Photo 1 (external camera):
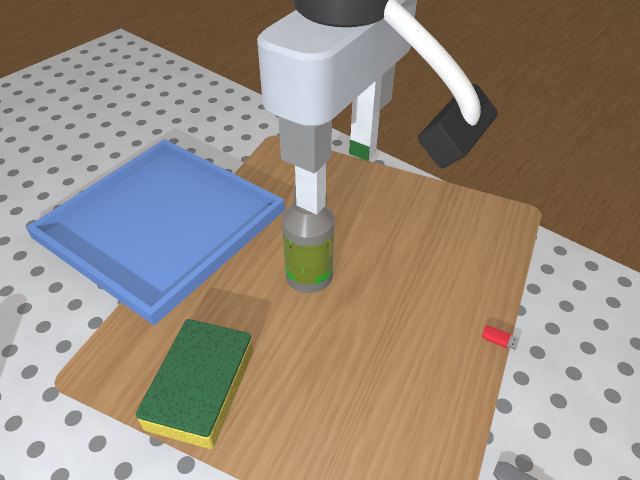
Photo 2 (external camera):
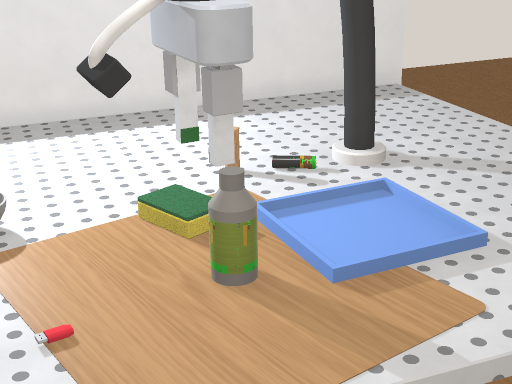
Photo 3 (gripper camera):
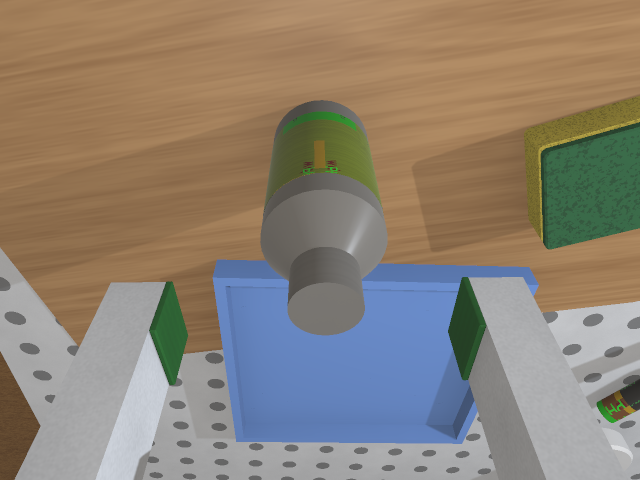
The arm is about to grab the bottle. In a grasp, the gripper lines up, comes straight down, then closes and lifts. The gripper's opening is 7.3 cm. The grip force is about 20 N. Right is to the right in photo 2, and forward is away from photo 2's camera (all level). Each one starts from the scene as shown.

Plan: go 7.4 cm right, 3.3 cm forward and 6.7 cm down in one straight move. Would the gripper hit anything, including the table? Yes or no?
No

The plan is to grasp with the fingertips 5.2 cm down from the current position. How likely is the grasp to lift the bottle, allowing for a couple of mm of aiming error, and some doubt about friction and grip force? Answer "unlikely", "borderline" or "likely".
unlikely

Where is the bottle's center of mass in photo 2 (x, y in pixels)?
[233, 232]

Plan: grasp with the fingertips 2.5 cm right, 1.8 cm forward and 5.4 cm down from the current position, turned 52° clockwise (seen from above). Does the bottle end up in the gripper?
Yes.

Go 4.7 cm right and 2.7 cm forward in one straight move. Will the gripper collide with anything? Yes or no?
No

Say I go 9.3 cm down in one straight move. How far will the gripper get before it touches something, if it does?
All the way
